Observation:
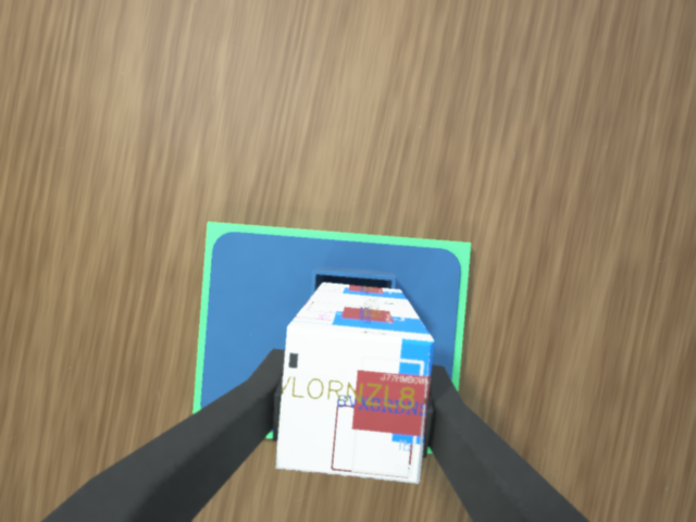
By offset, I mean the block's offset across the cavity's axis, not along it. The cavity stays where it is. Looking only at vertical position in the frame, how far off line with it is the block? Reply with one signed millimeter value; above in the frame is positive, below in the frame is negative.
-2.0 mm

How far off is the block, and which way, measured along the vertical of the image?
2.0 mm toward the bottom

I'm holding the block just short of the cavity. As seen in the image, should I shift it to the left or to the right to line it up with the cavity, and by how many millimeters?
To the left, 3.0 mm

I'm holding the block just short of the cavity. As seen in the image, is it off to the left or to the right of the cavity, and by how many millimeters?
To the right, 3.0 mm

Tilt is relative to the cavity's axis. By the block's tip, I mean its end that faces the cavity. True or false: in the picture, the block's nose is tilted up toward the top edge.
True
